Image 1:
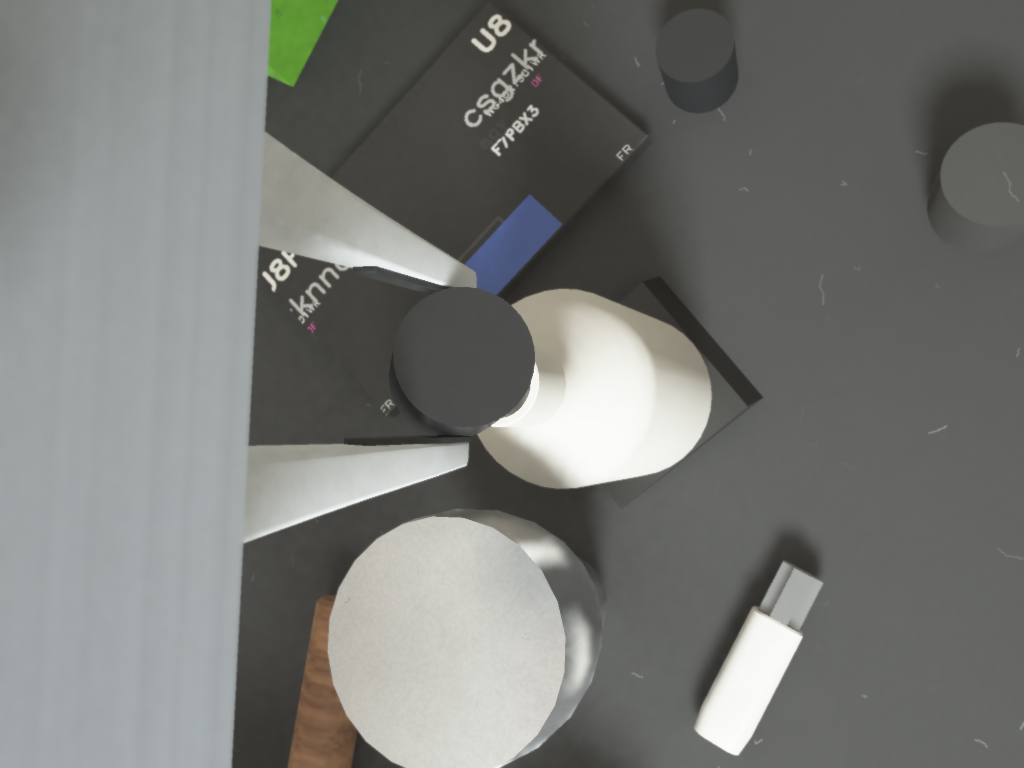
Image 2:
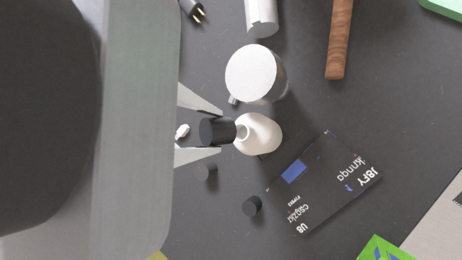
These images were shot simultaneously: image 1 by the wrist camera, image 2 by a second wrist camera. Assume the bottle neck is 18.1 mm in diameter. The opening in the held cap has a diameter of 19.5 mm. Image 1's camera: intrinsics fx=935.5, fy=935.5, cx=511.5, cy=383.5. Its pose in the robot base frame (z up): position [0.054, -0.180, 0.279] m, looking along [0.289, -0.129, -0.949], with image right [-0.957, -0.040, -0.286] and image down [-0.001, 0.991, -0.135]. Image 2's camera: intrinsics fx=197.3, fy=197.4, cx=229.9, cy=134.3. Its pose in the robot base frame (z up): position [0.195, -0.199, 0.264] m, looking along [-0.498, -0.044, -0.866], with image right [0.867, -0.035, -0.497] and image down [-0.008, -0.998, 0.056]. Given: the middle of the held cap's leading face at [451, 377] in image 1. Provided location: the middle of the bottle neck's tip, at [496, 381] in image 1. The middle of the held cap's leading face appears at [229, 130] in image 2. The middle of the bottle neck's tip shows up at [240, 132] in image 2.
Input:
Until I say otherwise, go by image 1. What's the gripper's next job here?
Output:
Tilt the held cap's rear end 9 degrees down in the image and 32 degrees farther from the camera, pivoting on its leading end. Move the held cap 1 mm farther from the camera. Then slide it straight on.
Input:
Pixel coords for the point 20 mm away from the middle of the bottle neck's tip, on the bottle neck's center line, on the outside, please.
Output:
[451, 377]
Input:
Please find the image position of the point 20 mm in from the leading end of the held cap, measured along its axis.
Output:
[463, 358]
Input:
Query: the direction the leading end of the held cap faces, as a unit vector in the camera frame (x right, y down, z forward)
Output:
[-0.16, 0.14, 0.98]
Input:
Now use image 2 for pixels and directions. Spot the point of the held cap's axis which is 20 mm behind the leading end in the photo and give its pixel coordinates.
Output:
[207, 132]
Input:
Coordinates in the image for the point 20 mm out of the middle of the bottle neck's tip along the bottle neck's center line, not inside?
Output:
[231, 130]
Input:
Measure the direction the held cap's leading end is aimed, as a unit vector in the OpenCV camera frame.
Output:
[0.82, -0.08, 0.56]
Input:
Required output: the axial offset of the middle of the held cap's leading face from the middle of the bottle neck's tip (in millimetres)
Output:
23 mm
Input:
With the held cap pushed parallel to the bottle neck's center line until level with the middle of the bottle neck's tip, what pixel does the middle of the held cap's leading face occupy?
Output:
[238, 131]
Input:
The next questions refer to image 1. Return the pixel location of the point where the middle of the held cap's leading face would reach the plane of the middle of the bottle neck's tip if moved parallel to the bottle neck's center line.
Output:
[502, 382]
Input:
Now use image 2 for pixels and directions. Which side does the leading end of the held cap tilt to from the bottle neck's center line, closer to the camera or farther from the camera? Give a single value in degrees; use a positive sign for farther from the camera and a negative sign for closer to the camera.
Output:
-31
